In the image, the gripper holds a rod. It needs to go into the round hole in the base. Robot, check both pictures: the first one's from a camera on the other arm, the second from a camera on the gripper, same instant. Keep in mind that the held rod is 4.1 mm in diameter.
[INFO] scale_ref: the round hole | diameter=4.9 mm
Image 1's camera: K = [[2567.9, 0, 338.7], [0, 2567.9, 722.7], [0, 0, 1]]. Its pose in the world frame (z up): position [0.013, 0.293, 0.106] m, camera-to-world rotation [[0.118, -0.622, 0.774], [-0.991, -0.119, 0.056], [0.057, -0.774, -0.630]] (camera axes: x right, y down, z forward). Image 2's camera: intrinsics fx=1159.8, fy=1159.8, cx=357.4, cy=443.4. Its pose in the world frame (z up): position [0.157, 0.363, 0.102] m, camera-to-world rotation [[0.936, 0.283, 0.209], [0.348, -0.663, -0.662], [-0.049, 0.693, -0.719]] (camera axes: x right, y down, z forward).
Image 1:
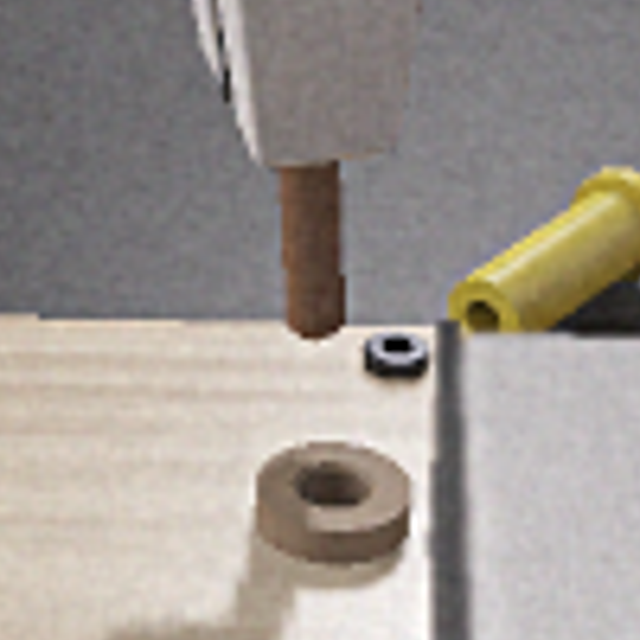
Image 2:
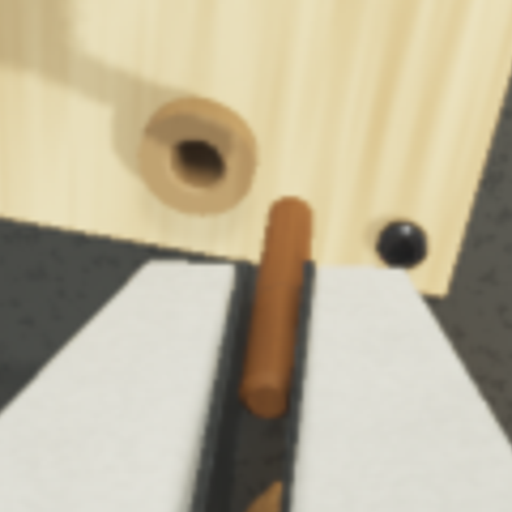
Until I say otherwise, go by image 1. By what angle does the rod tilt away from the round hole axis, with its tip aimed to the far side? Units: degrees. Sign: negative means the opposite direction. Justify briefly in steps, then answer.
If it were straight, the rod would be seen about 60° from end-on
It's seen about 60° from end-on
Its back end leans 60 - 60 = 0°
Answer: 0

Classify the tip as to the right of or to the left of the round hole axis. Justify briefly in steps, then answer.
Tip at (316, 331), round hole at (334, 485)
Gap along the axis ≈ 6.5 mm
Pushed straight in, it lands at (311, 411)
Its miss has a component of 27.8 px left
Scale that way ≈ 14.46 px/mm
Offset = 27.8 / 14.46 = 1.9 mm
Answer: left

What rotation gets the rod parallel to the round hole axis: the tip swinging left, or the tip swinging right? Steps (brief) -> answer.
Tip at (316, 331)
10 mm back along its center line: (310, 199)
If it were straight, that would be at (323, 200)
The difference has a component of 13.4 px left
At about 15.03 px/mm, that's 13.4 / 15.03 = 0.9 mm
Its back end leans asin(0.9 / 10) = 5° that way, so its tip points right
Answer: left

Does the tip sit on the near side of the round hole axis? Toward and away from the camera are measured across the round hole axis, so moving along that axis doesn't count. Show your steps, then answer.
Image 1: tip at (316, 331), round hole at (334, 485)
Image 2: tip at (291, 213), round hole at (196, 166)
Let g be the gap along the axis, d the offset away from image 1's camera, and s the offset to the right in image 1
s ≈ -1.9 mm
In image 1 it looks 10.5 mm out along the axis: 0.83 g + 0.56 d = 10.5
In image 2 it looks 9.0 mm across the axis (right is positive): 1.0 d + 0.07 s = 9.0
Solving: g = 6.5 mm, d = 9.1 mm
Answer: no

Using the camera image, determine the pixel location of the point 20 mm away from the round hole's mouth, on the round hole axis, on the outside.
(352, 220)

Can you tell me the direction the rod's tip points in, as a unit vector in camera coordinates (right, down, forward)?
[0.03, 0.78, 0.62]

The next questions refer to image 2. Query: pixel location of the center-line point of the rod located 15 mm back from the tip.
(279, 305)

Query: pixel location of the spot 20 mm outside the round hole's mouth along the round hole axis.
(158, 298)

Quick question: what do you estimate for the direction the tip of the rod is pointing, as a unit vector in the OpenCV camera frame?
[0.02, -0.63, 0.78]

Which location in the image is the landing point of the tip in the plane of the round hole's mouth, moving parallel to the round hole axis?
(297, 174)
